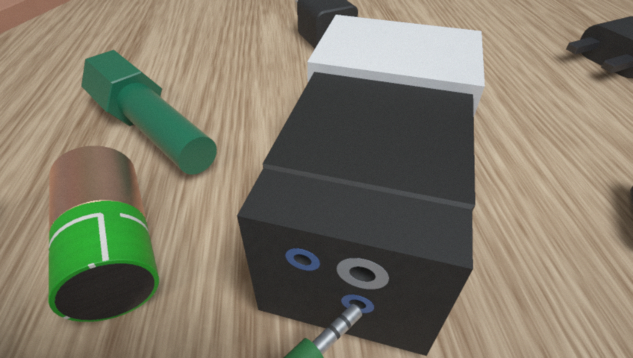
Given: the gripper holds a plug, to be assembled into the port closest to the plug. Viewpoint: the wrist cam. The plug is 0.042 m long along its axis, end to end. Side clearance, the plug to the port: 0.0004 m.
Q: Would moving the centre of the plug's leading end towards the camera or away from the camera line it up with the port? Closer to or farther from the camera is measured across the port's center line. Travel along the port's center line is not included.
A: away
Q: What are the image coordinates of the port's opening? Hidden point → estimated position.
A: [357, 304]
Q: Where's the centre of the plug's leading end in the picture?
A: [357, 308]
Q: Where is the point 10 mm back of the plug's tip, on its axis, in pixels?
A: [327, 338]
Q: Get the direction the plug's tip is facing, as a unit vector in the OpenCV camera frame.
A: [0.72, -0.48, 0.50]
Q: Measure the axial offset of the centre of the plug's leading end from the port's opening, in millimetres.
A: 2
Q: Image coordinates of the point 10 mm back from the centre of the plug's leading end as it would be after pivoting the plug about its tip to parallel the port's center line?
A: [348, 351]
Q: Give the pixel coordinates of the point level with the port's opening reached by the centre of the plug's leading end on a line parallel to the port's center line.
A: [359, 302]
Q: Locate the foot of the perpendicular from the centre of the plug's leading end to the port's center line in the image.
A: [356, 310]
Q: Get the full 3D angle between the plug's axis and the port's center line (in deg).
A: 31
